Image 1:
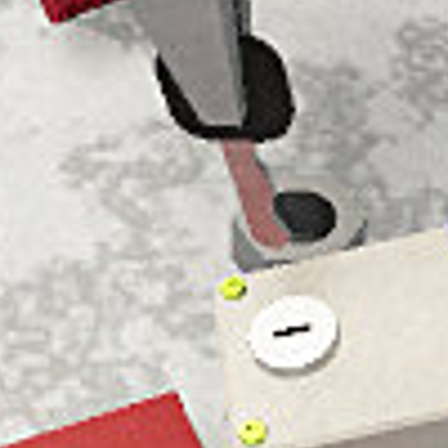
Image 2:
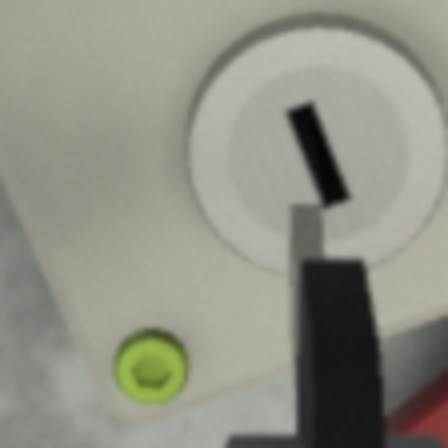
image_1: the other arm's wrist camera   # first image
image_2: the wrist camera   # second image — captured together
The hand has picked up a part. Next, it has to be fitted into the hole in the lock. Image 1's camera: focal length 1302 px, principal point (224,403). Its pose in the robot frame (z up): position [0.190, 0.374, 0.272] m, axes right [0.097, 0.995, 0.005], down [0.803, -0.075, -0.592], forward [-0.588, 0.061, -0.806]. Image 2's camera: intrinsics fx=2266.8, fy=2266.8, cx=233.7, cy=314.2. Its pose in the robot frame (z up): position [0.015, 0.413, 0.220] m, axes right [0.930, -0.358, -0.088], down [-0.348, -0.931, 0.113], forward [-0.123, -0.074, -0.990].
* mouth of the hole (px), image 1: (292,331)
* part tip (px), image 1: (275,245)
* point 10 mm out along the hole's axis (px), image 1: (283,304)
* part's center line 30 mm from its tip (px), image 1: (242,144)
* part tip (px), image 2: (304,248)
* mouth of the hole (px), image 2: (318,155)
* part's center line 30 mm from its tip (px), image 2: (322,421)
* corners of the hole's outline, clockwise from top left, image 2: (284,110), (312,99), (352,199), (324,209)
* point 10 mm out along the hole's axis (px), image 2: (323,191)
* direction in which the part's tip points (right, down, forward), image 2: [0.00, -0.34, 0.94]
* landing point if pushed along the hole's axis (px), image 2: (293,138)
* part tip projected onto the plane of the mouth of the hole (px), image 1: (300,324)

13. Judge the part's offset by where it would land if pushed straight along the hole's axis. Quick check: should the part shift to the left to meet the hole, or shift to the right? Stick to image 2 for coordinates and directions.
It should shift to the right.

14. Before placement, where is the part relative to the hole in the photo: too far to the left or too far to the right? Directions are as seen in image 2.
It's too far to the left.

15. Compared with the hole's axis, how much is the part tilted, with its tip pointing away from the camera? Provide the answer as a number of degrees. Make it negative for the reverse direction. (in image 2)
-0.2

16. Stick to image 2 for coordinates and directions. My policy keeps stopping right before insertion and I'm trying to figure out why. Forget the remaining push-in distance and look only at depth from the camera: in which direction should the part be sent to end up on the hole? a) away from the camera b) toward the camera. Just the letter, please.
a

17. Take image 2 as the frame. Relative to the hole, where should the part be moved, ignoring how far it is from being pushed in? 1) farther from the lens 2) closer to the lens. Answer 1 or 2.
1

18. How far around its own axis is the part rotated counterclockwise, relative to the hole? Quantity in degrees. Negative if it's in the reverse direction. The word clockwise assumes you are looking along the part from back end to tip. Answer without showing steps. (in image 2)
-21.7

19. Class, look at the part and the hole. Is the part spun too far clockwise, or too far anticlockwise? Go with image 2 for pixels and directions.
clockwise
